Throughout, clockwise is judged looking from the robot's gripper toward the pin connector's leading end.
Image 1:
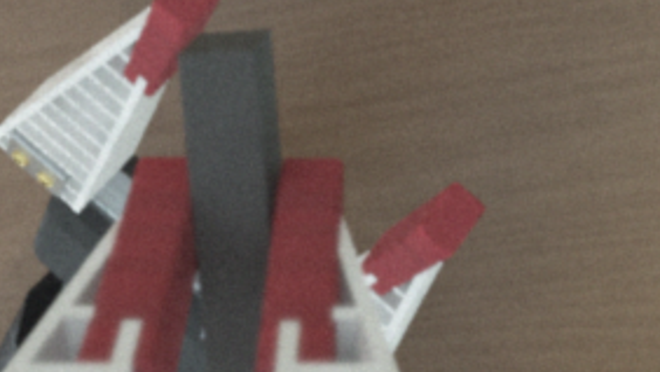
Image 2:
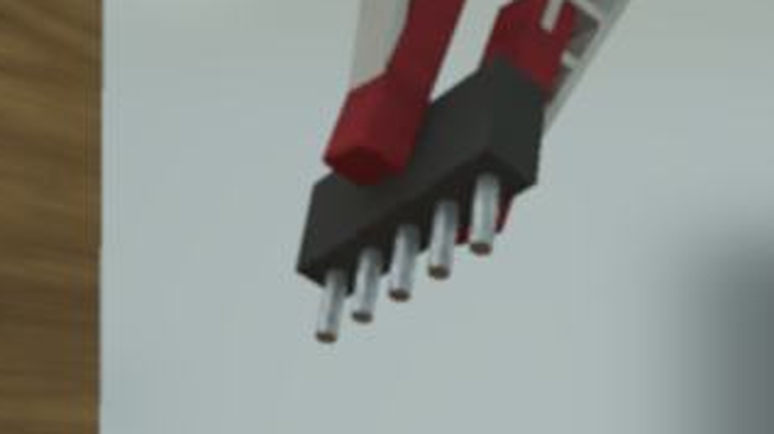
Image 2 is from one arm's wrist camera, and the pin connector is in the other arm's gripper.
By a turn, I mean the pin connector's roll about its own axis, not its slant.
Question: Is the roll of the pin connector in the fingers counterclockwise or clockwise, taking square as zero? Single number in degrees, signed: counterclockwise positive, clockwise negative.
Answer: 5

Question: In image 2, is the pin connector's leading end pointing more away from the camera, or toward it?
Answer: Toward

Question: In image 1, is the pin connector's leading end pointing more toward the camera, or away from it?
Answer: Away
